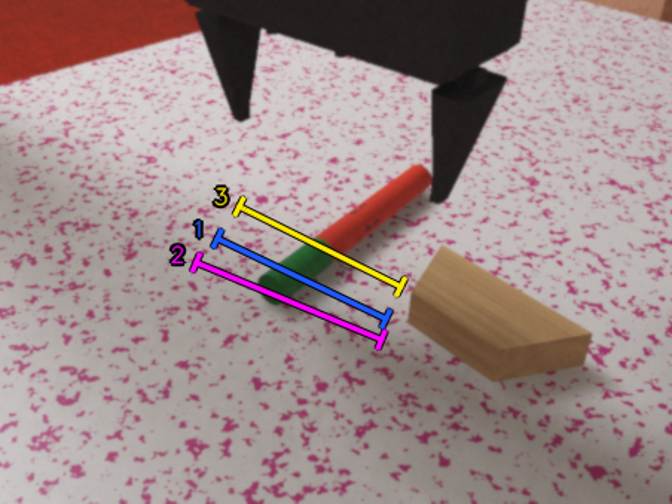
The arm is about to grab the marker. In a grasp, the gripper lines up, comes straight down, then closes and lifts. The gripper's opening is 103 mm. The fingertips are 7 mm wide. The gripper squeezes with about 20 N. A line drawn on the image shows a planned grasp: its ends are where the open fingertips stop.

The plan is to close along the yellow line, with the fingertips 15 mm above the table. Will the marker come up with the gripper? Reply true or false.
false
